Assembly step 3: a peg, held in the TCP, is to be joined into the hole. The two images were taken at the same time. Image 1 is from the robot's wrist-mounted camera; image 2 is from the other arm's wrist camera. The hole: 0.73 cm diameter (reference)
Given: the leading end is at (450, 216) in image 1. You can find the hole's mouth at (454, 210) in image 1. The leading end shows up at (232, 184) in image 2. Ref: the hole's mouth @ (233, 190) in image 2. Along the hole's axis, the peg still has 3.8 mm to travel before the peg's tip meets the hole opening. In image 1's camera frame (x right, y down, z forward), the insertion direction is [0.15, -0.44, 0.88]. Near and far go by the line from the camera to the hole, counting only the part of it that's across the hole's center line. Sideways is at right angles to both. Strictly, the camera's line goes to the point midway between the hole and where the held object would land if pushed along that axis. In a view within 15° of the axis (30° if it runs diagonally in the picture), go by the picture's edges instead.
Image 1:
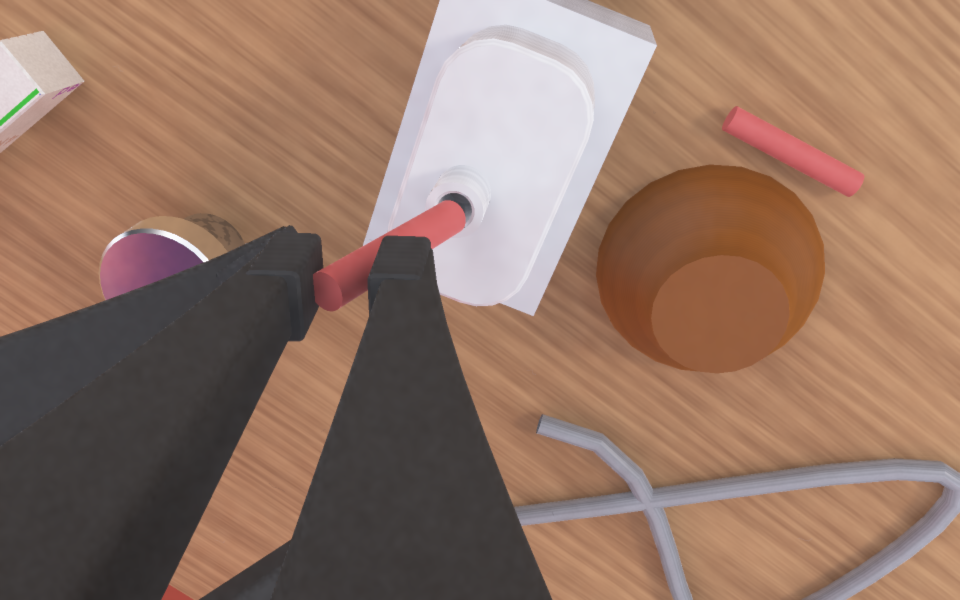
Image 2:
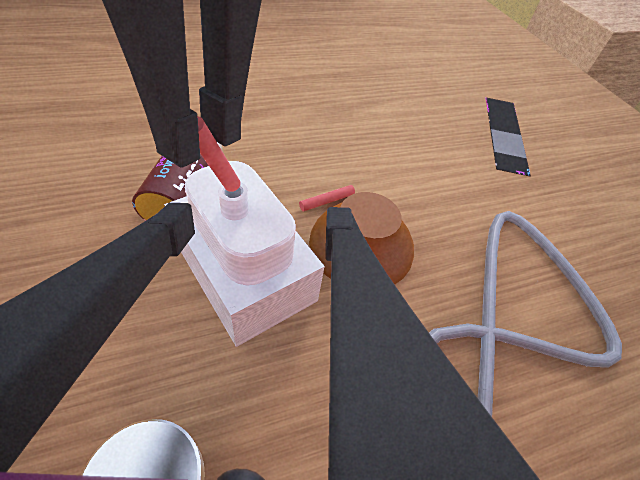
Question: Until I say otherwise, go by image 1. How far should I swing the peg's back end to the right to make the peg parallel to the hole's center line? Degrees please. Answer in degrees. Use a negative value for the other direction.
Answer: 19.1
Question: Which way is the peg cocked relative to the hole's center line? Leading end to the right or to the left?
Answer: Right
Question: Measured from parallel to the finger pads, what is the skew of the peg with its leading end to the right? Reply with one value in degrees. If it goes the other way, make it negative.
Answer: 28.4
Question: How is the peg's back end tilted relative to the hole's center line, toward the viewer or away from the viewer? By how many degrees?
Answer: Away, 10.5°
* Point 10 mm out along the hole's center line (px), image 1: (445, 228)
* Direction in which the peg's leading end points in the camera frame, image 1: [0.50, -0.40, 0.77]
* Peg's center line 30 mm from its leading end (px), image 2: (204, 141)
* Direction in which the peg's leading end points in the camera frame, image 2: [0.10, 0.36, 0.93]
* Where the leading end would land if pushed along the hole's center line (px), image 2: (232, 190)
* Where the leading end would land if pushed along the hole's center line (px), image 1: (454, 210)
